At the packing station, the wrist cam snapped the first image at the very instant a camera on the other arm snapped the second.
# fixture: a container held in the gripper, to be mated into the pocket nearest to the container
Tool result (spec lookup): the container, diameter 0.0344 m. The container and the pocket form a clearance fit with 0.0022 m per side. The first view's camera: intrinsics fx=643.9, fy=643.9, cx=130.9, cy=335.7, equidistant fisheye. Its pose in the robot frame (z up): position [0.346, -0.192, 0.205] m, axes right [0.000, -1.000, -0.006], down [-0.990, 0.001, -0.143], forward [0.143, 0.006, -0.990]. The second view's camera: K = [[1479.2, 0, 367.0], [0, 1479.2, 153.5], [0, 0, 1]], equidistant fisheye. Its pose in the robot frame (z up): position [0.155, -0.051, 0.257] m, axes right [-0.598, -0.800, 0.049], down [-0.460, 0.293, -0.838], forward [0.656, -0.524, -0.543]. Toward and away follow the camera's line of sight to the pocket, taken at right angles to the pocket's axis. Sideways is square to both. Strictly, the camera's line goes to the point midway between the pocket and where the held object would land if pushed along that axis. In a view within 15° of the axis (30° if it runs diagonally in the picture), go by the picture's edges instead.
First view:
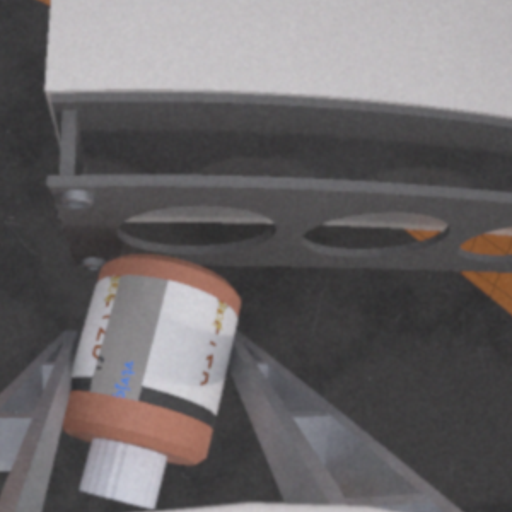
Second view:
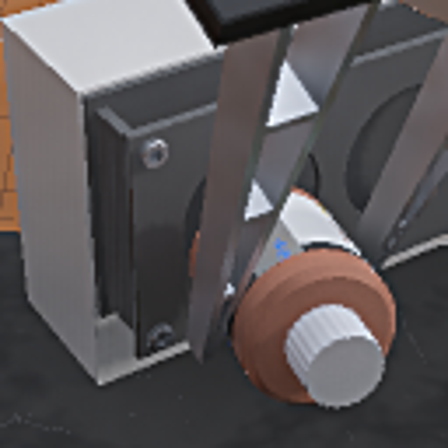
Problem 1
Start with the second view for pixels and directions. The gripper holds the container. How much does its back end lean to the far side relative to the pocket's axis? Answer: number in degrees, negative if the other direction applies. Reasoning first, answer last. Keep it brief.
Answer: If it were straight, the container would be seen about 48° from end-on
It's seen about 35° from end-on
Its back end leans 48 - 35 = 13° to the near side, so its leading end points to the far side
Answer: -13

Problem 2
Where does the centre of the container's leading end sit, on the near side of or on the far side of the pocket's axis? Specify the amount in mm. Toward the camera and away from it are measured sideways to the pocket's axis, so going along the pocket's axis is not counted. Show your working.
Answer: The second view: leading end at [259, 248], pocket at [253, 209]
The first view: leading end at [171, 282], pocket at [196, 232]
Let g be the gap along the axis, d the offset away from the second view's camera, and s the offset downward in the second view
s ≈ 5.7 mm
In the second view it looks 6.9 mm out along the axis: 0.73 g + 0.68 d - 0.01 s = 6.9
In the first view it looks 11.7 mm out along the axis: 0.95 g + 0.25 d + 0.16 s = 11.7
Solving: g = 12.1 mm, d = -2.7 mm
Answer: 2.7 mm to the near side
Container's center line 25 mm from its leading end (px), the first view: [146, 381]
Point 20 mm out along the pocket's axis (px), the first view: [198, 313]
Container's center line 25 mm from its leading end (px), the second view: [297, 302]
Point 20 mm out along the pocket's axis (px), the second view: [301, 252]
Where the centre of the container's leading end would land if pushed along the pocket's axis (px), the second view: [231, 222]
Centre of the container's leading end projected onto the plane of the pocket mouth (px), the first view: [171, 234]
